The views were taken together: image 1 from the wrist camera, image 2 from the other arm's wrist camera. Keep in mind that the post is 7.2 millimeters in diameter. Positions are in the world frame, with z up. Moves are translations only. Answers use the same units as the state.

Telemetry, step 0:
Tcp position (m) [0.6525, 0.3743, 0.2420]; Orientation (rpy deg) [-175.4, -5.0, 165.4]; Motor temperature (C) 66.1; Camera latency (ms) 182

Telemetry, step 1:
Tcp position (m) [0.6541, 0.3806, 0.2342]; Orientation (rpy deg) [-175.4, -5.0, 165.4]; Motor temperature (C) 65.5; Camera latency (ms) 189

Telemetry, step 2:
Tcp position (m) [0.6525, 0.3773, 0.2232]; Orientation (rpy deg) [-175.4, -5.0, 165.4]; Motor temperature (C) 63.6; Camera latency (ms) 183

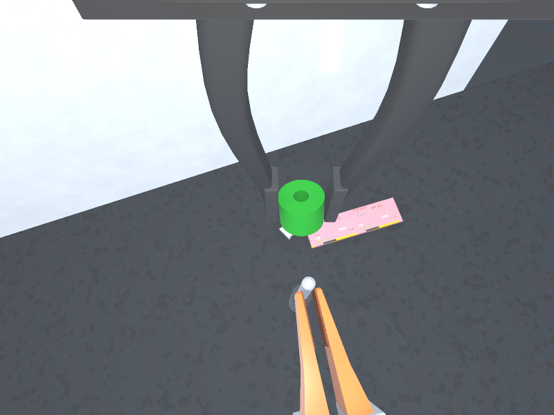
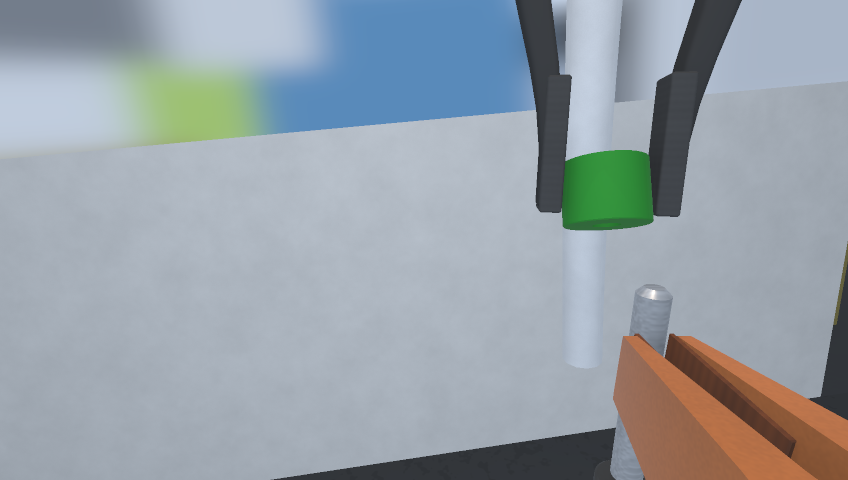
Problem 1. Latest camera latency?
183 ms

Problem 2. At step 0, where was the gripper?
[0.6525, 0.3743, 0.2420]

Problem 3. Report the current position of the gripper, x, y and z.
[0.6525, 0.3773, 0.2232]
